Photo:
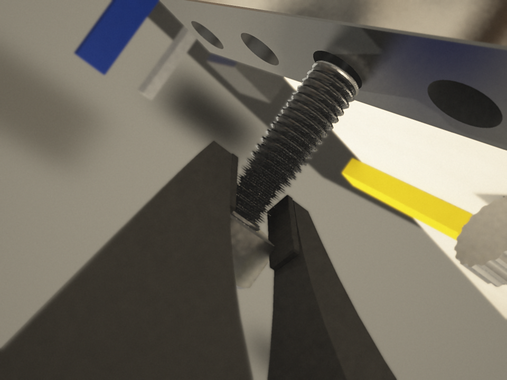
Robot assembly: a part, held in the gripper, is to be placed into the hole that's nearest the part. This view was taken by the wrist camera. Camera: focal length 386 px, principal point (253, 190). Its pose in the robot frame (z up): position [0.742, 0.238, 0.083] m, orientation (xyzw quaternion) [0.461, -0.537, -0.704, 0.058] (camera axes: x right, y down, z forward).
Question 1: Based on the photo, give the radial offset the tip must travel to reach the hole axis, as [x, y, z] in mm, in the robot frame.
[0.7, 1.0, 0.0]
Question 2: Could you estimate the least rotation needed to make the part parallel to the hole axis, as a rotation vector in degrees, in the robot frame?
[0, 0, 0]
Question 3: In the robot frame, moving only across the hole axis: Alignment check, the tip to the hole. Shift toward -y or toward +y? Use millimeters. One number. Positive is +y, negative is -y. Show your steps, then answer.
Move to the right ≈ -1.2 mm, along [-0.70, -0.71, 0.00]
Move away from the viewer ≈ 0.3 mm, along [-0.71, 0.70, 0.00]
y: -1.2 × -0.71 + 0.3 × 0.7 = 1.1 mm
Answer: 1.1
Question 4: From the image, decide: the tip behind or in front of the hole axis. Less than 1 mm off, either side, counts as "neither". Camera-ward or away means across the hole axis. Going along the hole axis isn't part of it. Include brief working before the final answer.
Tip at (337, 77), hole at (337, 70)
Gap along the axis ≈ 1.6 mm
Pushed straight in, it lands at (340, 72)
Its miss has a component of 0.3 px toward the viewer
Scale that way ≈ 1.31 px/mm
Offset = 0.3 / 1.31 = 0.2 mm
Answer: neither
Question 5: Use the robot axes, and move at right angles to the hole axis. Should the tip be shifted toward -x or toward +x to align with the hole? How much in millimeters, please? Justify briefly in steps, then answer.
Move to the right ≈ -1.2 mm, along [-0.70, -0.71, 0.00]
Move away from the viewer ≈ 0.3 mm, along [-0.71, 0.70, 0.00]
x: -1.2 × -0.7 + 0.3 × -0.71 = 0.6 mm
Answer: +x, 0.6 mm
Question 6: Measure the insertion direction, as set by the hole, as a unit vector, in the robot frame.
[0.00, 0.00, -1.00]
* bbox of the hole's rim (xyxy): [313, 50, 362, 89]
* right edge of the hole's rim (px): (360, 87)
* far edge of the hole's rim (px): (331, 79)
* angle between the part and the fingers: 62°
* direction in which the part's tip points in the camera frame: [0.59, -0.81, 0.00]
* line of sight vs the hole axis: 69°
